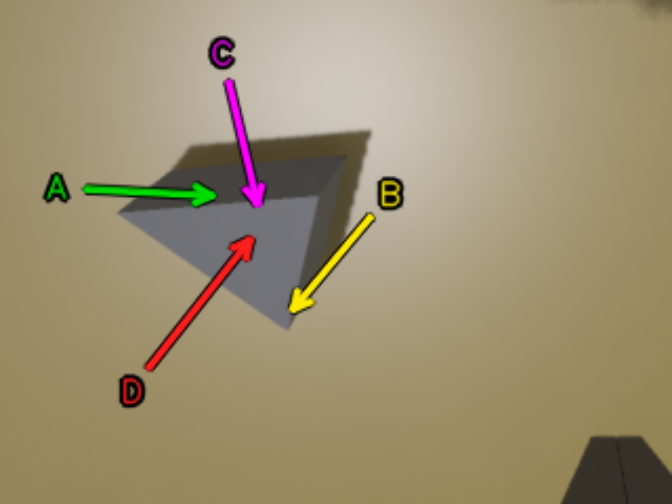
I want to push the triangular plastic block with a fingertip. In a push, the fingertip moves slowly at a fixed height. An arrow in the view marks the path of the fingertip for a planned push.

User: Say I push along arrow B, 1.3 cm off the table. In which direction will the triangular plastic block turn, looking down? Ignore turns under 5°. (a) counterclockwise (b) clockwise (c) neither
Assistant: b
